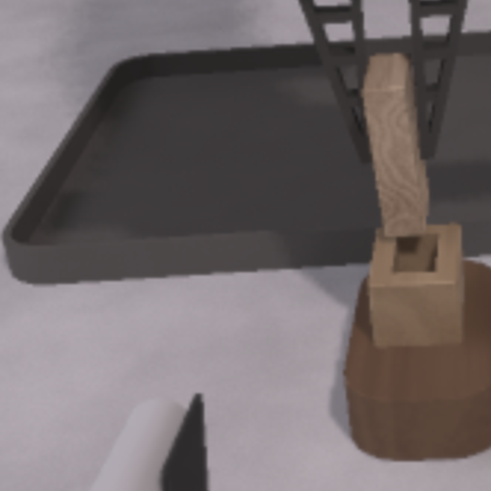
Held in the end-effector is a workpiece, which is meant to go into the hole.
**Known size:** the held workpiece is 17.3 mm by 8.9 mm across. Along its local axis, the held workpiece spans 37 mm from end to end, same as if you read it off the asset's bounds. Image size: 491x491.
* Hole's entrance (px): (415,252)
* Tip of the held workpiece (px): (408,216)
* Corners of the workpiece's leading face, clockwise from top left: (392,198), (429,195), (424,235), (385,238)
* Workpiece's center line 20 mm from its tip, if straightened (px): (401,136)
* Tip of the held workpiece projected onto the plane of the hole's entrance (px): (408,227)
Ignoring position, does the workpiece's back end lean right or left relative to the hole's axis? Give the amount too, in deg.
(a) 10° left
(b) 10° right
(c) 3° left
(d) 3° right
c
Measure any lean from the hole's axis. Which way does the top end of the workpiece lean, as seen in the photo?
Left
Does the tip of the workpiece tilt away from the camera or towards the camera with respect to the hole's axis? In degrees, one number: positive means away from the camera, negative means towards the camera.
6
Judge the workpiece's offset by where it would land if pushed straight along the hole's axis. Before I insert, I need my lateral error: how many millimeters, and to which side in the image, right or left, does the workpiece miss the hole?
1 mm, left
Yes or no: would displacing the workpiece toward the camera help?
Yes
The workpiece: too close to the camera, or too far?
Too far
